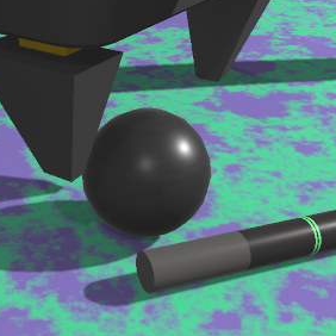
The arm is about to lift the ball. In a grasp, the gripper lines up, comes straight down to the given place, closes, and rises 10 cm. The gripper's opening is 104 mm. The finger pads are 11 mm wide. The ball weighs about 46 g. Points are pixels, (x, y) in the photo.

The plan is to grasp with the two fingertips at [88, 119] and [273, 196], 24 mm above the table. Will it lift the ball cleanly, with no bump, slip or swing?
No
